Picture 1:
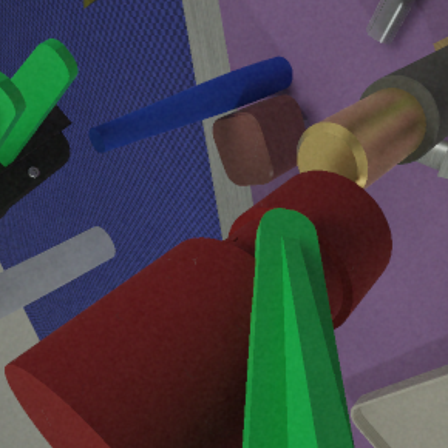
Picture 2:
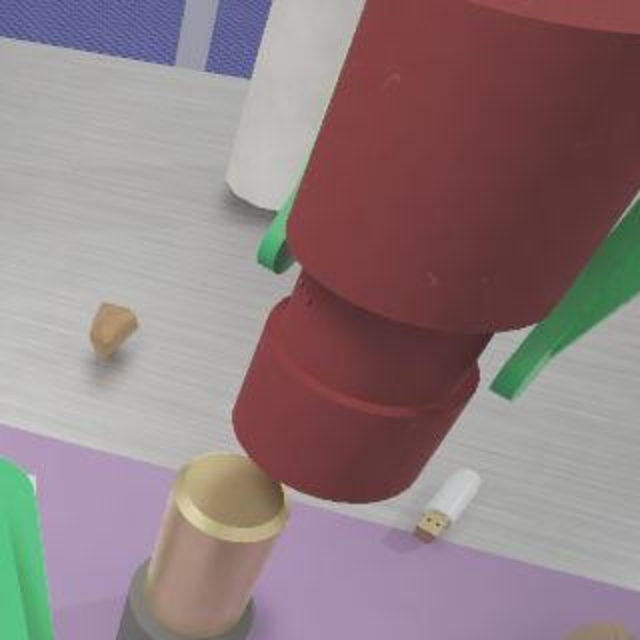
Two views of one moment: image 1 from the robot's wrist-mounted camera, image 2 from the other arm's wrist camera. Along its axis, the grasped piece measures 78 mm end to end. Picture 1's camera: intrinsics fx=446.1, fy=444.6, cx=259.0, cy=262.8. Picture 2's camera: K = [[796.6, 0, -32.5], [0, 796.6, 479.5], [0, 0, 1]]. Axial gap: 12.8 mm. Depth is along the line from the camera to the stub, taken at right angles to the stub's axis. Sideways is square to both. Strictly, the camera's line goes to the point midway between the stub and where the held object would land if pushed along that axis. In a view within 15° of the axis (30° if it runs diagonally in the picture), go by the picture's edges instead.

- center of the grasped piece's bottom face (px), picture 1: [329, 231]
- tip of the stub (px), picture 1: [326, 166]
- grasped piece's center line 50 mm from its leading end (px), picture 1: [205, 351]
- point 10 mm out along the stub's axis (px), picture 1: [306, 179]
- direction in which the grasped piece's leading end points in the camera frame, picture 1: [0.59, -0.52, 0.62]
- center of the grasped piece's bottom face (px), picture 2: [324, 434]
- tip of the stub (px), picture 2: [234, 489]
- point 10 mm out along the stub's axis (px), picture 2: [246, 456]
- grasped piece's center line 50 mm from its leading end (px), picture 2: [450, 191]
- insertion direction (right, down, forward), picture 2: [0.02, 0.64, 0.77]
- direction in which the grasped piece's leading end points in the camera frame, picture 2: [-0.03, 0.66, 0.75]
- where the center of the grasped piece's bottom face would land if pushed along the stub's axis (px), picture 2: [303, 477]
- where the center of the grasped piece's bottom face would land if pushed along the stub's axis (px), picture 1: [353, 212]

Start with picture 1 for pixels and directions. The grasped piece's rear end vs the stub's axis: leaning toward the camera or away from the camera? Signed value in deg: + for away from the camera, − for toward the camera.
-1.2

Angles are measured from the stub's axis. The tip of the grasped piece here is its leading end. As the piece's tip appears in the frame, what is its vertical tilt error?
Tip tilted up

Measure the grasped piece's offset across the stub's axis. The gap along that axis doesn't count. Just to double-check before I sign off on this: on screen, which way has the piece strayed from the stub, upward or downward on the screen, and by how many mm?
Downward, 15.0 mm
